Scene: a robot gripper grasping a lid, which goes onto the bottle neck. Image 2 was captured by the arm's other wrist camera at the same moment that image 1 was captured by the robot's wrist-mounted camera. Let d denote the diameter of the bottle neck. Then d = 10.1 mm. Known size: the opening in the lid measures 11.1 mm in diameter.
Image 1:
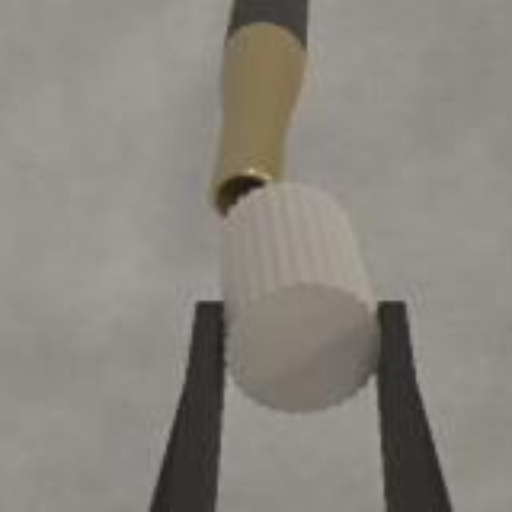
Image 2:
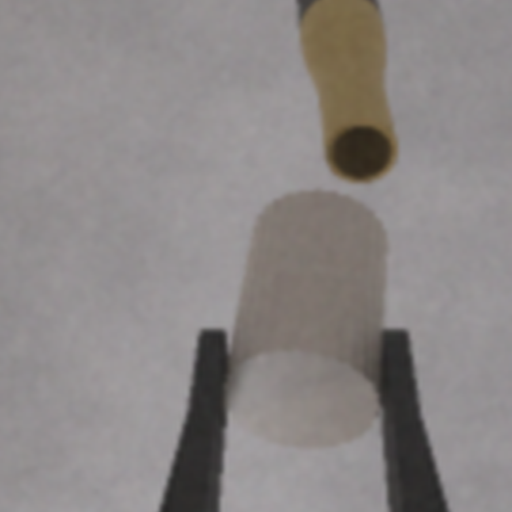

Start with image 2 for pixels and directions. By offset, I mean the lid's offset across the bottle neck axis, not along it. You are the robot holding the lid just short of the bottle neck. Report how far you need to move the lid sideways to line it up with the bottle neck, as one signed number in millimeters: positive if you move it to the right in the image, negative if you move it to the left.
+6.8 mm
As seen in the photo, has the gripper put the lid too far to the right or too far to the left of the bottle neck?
It has put it too far to the left.
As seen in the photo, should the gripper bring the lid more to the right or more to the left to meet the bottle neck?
It should bring it more to the right.
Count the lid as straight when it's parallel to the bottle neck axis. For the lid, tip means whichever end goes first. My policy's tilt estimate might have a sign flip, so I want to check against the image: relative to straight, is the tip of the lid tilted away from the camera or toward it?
The tip is tilted toward the camera.
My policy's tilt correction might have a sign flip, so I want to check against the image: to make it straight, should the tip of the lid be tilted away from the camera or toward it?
The tip should be tilted away from the camera.
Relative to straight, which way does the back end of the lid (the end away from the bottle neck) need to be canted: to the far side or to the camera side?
Camera side
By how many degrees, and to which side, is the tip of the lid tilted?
9° to the right
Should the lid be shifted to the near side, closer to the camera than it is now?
Yes
